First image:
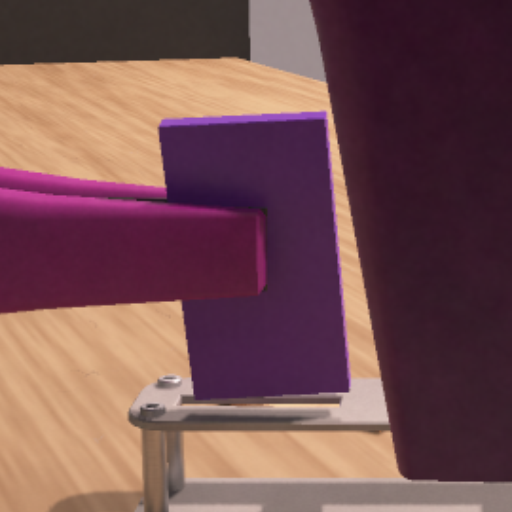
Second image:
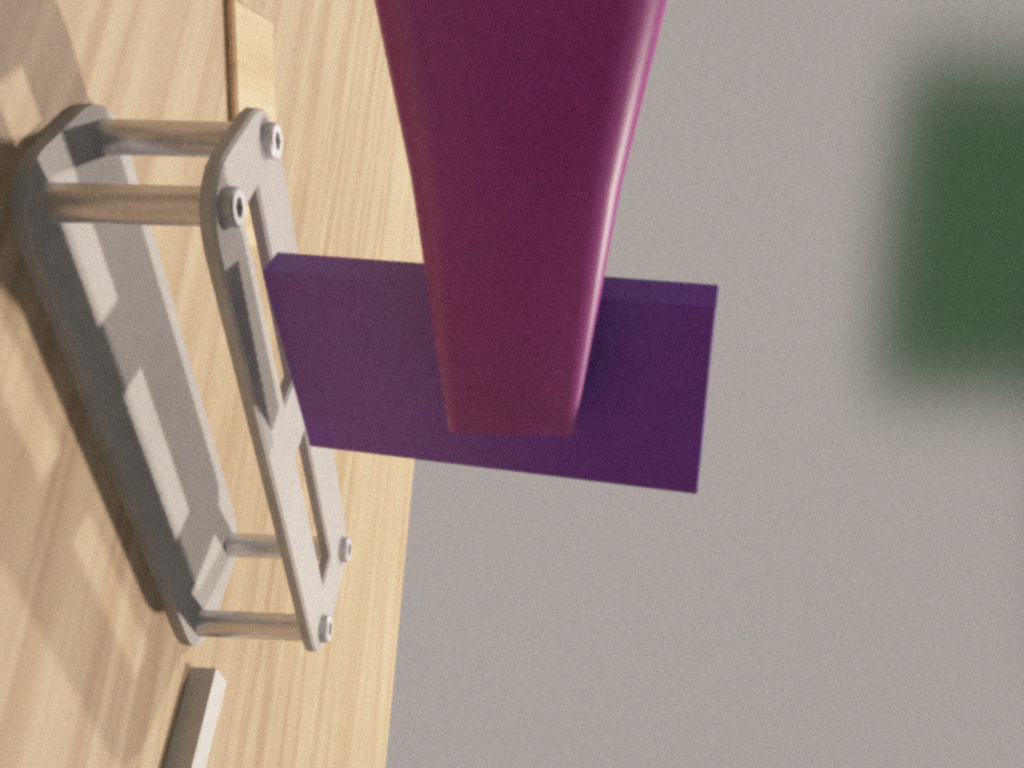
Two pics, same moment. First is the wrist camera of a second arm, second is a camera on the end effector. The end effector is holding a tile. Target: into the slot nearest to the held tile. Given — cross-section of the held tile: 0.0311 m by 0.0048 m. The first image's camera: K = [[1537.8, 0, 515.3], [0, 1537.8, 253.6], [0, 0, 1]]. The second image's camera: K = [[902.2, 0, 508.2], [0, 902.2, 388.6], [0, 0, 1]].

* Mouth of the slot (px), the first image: (259, 400)
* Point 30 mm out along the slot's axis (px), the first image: (256, 259)
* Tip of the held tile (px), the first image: (273, 391)
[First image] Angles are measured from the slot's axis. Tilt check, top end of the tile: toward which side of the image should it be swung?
Right
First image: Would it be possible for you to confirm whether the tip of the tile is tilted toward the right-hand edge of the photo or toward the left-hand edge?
It is tilted toward the right-hand edge.
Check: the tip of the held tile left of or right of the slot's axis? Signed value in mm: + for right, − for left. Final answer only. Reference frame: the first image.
2.9
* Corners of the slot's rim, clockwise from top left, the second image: (258, 187), (295, 376), (284, 405), (243, 212)
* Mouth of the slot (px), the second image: (272, 302)
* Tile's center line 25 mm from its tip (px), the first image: (260, 278)
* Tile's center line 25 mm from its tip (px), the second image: (462, 372)
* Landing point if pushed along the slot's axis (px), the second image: (264, 354)
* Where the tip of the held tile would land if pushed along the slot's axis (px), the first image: (273, 411)
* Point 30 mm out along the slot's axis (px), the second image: (477, 309)
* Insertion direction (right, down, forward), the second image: [-1.00, -0.03, 0.04]
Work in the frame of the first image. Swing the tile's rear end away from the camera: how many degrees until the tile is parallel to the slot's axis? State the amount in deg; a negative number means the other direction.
10
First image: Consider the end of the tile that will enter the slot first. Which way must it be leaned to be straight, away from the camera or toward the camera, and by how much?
Toward the camera, 10°
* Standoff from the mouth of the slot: 4.3 mm
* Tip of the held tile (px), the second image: (293, 355)
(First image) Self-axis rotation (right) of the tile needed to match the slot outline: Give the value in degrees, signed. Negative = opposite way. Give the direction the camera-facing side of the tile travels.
0
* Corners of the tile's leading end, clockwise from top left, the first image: (198, 389), (351, 381), (349, 392), (194, 400)
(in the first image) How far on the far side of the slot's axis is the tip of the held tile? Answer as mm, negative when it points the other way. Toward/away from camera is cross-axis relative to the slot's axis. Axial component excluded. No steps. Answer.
-7.6
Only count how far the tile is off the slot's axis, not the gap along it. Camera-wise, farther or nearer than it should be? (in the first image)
Nearer
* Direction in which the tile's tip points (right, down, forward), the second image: [-0.97, -0.10, 0.21]
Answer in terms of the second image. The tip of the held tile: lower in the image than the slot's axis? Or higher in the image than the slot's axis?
Lower
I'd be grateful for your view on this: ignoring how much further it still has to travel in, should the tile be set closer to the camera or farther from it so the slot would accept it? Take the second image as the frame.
farther
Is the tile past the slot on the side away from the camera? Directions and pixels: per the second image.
No
